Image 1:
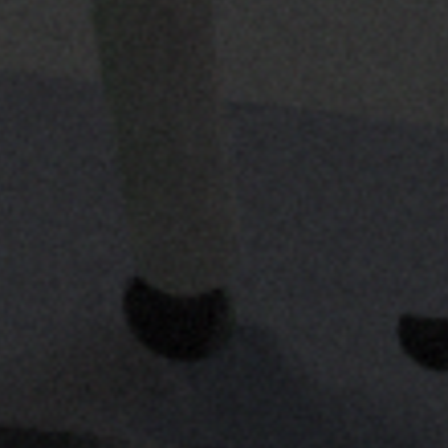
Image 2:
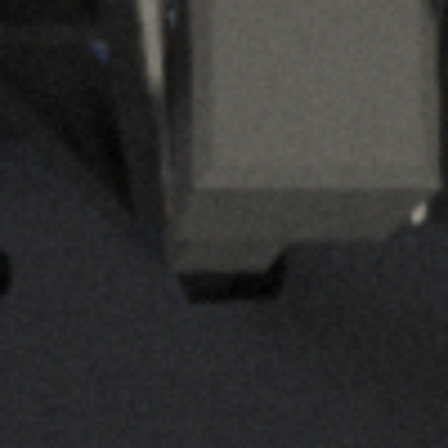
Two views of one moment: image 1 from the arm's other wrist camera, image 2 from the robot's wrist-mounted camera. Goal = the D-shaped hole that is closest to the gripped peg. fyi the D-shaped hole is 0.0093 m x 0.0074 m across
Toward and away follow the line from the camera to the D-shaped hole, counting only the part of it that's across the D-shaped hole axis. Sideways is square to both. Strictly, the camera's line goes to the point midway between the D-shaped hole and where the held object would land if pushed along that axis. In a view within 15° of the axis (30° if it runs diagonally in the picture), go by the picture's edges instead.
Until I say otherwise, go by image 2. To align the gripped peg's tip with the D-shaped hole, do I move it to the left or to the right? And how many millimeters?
left, 1.6 mm
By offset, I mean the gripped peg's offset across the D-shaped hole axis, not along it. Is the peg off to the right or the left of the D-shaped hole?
It's off to the right.
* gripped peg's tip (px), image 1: (187, 249)
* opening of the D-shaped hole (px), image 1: (178, 307)
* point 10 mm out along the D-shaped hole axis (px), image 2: (199, 241)
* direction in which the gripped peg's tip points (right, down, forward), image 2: [-0.07, 0.14, 0.99]
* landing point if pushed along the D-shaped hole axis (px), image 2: (248, 266)
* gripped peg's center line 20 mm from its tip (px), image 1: (165, 96)
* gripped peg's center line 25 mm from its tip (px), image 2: (242, 197)
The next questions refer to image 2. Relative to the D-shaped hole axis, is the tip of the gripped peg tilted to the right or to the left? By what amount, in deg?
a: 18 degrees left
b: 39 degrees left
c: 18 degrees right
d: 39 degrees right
a
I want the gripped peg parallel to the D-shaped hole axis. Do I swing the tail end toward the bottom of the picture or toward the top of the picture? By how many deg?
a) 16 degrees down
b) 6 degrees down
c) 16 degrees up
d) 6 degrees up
d
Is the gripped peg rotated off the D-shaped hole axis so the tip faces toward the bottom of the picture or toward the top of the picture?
up
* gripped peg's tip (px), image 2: (218, 240)
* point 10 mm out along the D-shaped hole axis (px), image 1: (206, 252)
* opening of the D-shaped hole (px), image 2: (229, 267)
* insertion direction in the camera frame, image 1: [-0.18, 0.62, 0.77]
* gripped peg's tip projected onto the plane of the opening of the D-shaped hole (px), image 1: (160, 305)
